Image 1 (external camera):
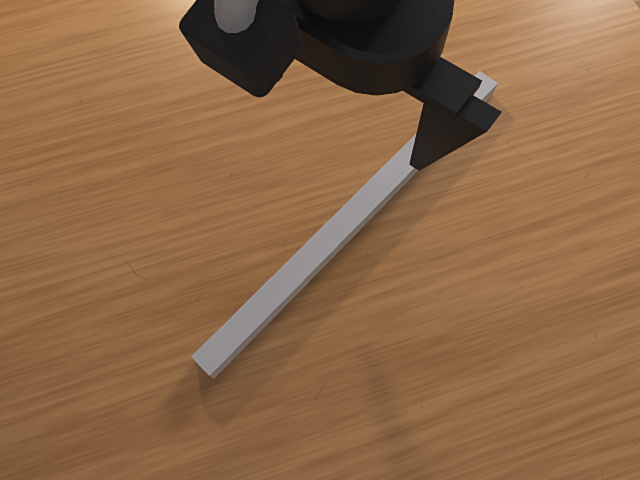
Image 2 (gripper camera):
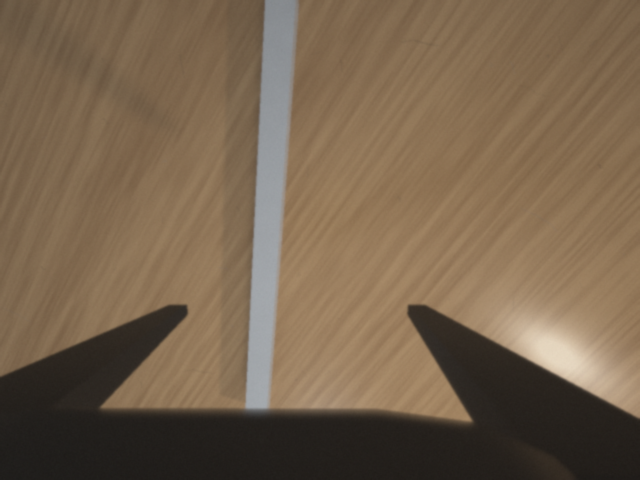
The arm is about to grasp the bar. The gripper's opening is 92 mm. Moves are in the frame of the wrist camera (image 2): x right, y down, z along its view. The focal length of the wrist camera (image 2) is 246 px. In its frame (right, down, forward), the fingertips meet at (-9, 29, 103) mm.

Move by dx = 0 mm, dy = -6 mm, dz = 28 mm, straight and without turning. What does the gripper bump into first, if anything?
Nothing

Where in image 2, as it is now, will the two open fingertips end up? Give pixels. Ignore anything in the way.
(216, 282) and (388, 282)

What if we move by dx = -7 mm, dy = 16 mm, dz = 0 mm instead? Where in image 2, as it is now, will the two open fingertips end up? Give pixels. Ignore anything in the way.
(170, 347) and (390, 348)

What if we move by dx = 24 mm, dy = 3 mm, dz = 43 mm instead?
(267, 293) and (422, 293)

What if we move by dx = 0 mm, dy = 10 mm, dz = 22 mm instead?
(210, 316) and (392, 316)
